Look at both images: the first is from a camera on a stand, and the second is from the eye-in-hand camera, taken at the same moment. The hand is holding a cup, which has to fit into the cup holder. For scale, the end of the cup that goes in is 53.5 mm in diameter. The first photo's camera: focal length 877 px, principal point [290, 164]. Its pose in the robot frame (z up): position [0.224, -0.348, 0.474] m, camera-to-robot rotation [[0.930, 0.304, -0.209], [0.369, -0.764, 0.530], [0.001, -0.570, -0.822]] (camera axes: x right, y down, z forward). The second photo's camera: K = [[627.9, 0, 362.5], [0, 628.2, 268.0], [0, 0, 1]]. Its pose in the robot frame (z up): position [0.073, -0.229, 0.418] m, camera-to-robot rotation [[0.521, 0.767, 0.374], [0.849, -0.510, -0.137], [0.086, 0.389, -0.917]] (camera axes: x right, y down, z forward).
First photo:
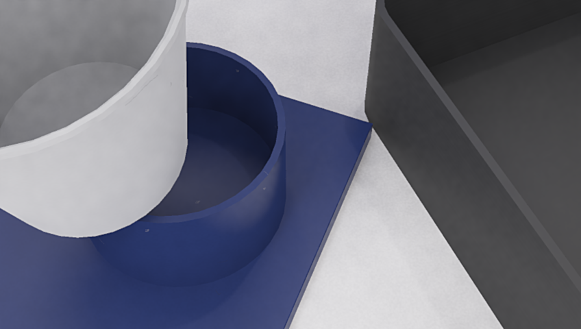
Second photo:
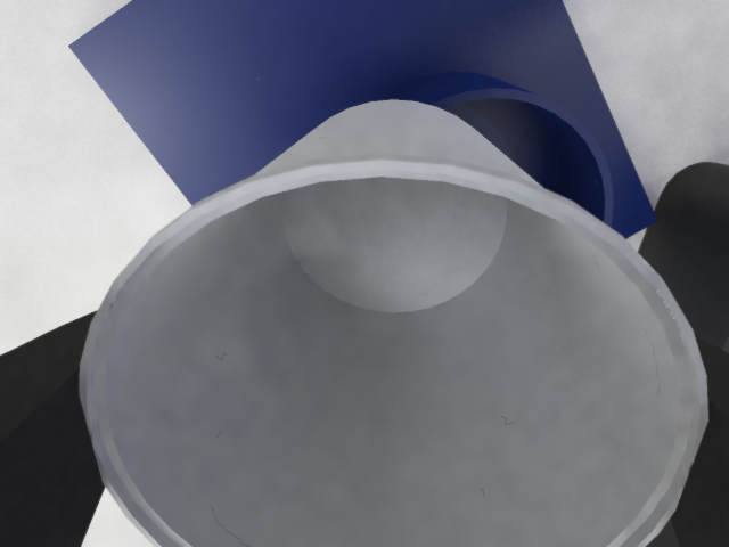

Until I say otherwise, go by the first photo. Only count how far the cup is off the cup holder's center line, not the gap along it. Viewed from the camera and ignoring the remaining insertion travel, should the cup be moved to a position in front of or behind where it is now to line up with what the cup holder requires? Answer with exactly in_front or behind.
behind
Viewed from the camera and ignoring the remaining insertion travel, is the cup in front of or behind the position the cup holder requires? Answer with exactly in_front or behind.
in_front
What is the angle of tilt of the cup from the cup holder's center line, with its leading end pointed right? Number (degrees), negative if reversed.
6
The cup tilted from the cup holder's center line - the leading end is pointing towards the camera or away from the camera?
away
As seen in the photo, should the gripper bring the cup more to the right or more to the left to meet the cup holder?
It should bring it more to the right.
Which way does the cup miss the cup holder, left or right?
left
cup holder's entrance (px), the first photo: [172, 125]
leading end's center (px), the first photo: [89, 144]
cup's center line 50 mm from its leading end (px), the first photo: [31, 44]
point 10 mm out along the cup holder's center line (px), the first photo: [168, 103]
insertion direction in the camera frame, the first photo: [0.00, 0.57, 0.82]
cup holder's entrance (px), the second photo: [484, 224]
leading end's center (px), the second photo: [393, 216]
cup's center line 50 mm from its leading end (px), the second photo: [388, 343]
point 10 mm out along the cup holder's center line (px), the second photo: [495, 238]
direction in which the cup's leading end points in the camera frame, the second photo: [0.06, -0.48, 0.87]
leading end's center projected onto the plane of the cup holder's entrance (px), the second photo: [390, 209]
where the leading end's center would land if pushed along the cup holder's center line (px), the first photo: [93, 155]
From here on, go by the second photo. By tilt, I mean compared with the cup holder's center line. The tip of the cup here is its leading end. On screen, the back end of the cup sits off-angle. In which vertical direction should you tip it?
Up
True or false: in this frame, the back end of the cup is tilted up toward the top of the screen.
False
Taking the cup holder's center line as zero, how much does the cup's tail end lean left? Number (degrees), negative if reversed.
8
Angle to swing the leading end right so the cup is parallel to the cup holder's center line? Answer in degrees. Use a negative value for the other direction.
-8
